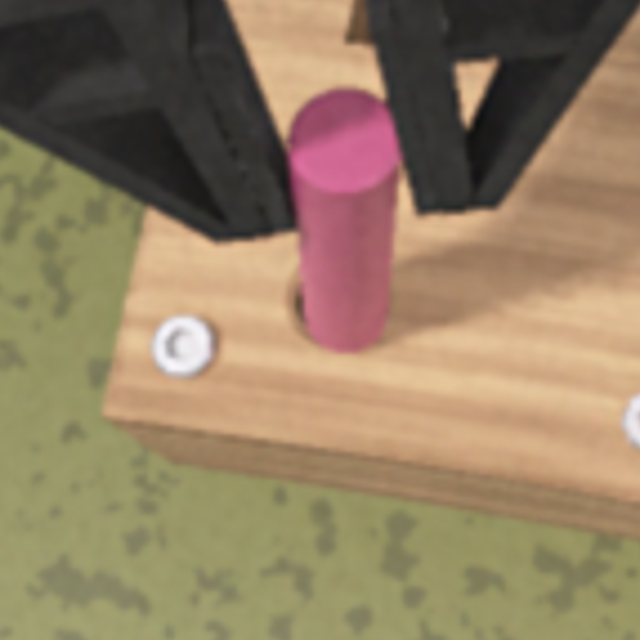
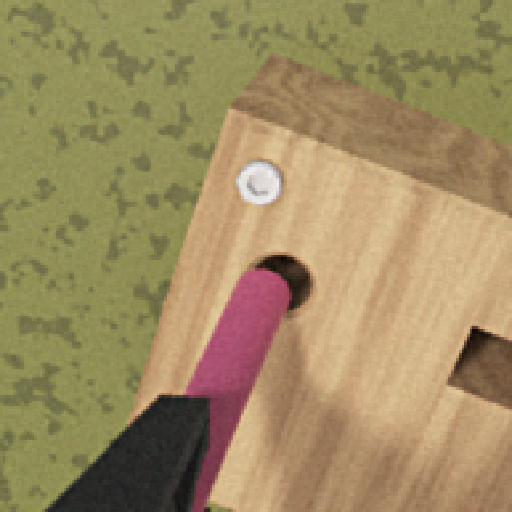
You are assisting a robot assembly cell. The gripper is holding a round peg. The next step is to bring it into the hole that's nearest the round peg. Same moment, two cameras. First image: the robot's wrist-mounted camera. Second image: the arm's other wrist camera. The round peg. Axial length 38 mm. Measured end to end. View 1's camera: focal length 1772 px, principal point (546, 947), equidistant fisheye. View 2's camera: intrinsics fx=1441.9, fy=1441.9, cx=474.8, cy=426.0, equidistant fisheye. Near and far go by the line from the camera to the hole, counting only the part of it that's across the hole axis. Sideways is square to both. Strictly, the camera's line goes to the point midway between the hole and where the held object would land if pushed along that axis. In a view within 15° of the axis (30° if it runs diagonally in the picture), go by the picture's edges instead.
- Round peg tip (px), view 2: (263, 291)
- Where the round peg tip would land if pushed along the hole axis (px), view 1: (347, 317)
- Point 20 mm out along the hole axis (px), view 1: (287, 209)
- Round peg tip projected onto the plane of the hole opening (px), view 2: (264, 289)
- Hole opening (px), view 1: (338, 296)
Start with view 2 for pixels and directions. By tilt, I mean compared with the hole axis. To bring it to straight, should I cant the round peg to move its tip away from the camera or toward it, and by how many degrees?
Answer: Tip away from the camera, 8°
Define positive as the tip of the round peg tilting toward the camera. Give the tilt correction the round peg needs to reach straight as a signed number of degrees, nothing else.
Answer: -8
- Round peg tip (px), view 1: (346, 315)
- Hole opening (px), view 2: (280, 285)
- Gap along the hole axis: 0.5 mm
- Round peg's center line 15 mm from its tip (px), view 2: (224, 377)
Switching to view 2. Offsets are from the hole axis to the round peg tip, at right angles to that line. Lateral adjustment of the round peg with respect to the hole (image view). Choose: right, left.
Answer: Right
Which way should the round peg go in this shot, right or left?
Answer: It should go right.
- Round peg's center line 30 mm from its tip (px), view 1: (345, 183)
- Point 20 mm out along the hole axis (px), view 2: (236, 378)
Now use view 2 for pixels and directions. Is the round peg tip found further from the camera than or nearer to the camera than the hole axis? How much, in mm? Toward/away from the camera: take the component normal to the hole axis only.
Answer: Further, 1.1 mm
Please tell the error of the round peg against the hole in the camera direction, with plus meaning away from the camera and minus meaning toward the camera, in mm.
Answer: +1.1 mm
